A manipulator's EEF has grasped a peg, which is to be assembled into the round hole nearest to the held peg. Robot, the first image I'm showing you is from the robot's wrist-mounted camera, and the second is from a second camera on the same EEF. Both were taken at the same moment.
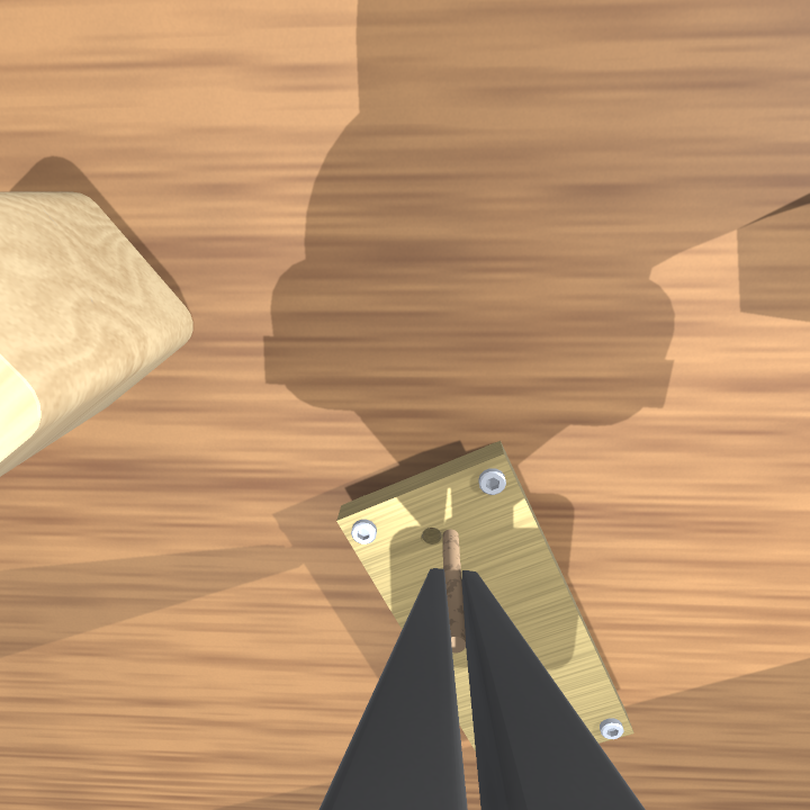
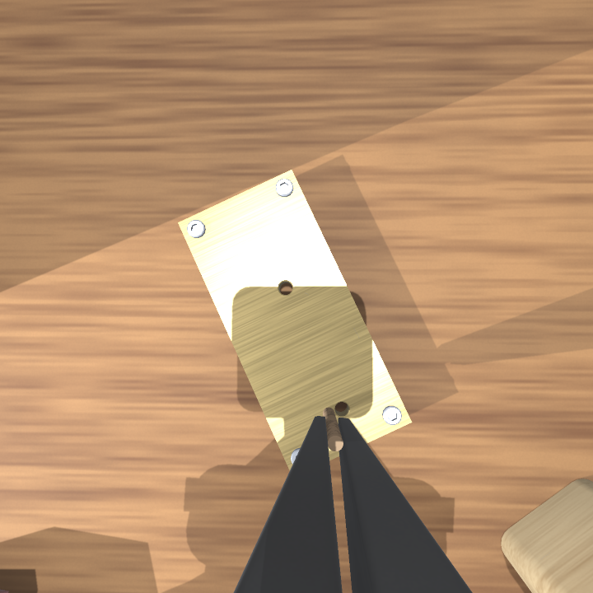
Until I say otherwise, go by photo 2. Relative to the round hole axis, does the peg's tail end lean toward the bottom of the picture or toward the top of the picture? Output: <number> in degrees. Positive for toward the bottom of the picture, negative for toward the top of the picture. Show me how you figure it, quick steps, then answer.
Leading end at (328, 413)
30 mm back along its center line: (333, 436)
If it were straight, that would be at (334, 437)
The difference has a component of 0.8 px toward the top of the picture
At about 3.57 px/mm, that's 0.8 / 3.57 = 0.2 mm
Its tail end leans asin(0.2 / 30) = 0° that way
So: 0

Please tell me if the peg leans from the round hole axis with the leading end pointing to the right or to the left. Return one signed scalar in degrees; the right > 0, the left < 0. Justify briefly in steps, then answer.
Leading end at (328, 413)
30 mm back along its center line: (333, 436)
If it were straight, that would be at (334, 437)
The difference has a component of 0.2 px to the left
At about 3.51 px/mm, that's 0.2 / 3.51 = 0.1 mm
Its tail end leans asin(0.1 / 30) = 0° that way
So: 0
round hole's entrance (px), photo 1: (431, 536)
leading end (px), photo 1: (450, 536)
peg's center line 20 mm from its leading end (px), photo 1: (452, 587)
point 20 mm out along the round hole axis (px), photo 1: (431, 587)
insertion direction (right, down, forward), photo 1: [0.05, -0.36, 0.93]
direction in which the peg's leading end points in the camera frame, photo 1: [0.05, -0.36, 0.93]
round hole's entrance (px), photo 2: (342, 409)
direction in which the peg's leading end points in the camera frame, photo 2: [0.03, 0.07, 1.00]
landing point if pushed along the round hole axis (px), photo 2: (328, 412)
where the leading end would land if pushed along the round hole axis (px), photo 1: (450, 533)
